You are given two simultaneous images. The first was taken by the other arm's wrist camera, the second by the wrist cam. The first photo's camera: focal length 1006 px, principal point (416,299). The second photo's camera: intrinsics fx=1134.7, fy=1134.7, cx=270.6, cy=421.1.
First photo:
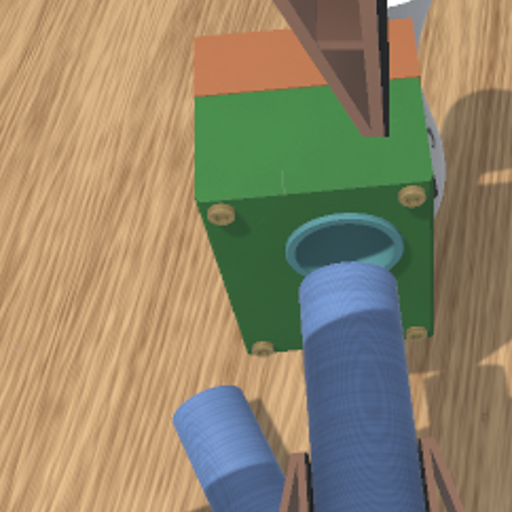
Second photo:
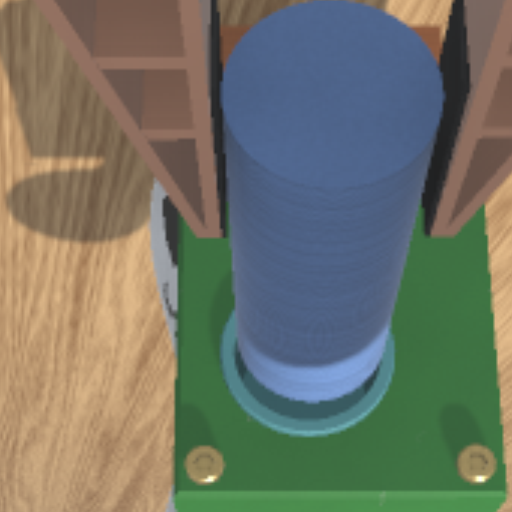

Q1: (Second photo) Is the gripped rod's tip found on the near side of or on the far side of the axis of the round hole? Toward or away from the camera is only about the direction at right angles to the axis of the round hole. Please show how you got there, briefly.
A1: The second photo: tip at (311,331), round hole at (307,350)
The first photo: tip at (348,288), round hole at (345,252)
Let g be the gap along the axis, d the offset away from the second photo's camera, and s the offset to the right in the second photo
s ≈ 0.2 mm
In the second photo it looks 3.2 mm out along the axis: 0.39 g + 0.92 d = 3.2
In the first photo it looks 9.2 mm out along the axis: 0.83 g + 0.55 d - 0.05 s = 9.2
Solving: g = 12.2 mm, d = -1.7 mm
=> Near side
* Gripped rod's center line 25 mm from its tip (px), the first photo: (356,375)
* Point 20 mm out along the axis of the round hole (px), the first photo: (350,317)
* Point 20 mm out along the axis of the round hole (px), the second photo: (313,302)
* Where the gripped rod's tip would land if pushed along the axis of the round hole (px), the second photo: (308,359)
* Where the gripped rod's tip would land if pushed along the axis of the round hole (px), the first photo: (344,248)
